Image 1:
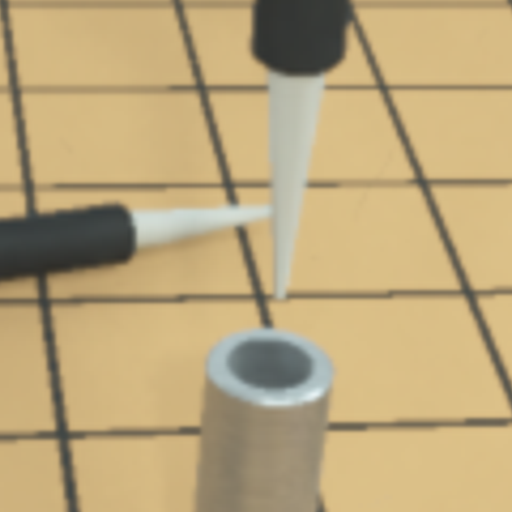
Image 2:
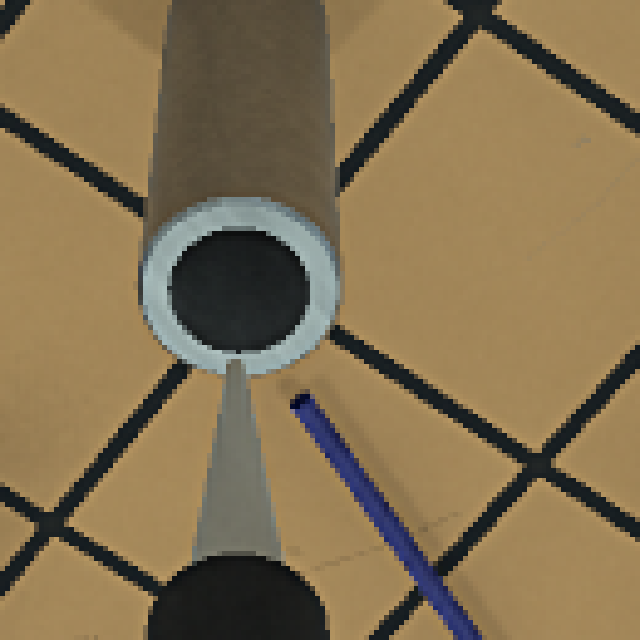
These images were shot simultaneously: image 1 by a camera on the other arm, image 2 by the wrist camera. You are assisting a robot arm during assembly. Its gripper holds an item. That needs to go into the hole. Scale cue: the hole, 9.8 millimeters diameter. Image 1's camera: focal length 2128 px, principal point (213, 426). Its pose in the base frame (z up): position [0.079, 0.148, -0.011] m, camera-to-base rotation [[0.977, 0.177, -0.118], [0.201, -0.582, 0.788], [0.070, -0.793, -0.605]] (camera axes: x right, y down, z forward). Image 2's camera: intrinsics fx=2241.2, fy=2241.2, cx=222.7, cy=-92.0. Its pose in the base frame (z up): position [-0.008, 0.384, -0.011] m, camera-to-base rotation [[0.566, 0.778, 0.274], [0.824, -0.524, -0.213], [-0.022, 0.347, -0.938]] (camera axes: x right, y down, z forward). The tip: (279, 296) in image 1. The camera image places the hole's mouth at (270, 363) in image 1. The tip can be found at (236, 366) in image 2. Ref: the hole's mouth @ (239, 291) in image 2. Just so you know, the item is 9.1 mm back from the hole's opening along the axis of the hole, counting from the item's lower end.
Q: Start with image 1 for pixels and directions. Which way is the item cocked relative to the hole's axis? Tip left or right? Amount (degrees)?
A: 1° right

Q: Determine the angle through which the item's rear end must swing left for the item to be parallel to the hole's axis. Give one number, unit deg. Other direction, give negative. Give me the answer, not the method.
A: -1

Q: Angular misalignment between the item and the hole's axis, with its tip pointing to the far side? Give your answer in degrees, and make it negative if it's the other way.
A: -3

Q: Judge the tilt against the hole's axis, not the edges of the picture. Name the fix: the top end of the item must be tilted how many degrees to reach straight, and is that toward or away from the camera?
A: 3 degrees toward the camera

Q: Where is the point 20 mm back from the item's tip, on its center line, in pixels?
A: (292, 129)

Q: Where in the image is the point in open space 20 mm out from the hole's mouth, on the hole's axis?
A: (286, 208)

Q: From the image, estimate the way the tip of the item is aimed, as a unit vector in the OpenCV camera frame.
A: [-0.05, 0.82, 0.56]

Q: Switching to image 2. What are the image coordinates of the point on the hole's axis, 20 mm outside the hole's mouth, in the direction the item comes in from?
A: (234, 458)

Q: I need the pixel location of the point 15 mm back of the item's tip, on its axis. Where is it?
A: (236, 492)

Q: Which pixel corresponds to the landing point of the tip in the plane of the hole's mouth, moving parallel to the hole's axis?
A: (238, 295)

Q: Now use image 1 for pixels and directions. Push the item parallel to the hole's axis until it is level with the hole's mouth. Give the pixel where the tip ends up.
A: (271, 365)

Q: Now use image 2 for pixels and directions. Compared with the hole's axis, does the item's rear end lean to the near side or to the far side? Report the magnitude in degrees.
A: 3° to the near side

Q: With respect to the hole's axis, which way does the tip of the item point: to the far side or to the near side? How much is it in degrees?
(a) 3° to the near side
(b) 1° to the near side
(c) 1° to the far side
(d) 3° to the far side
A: d
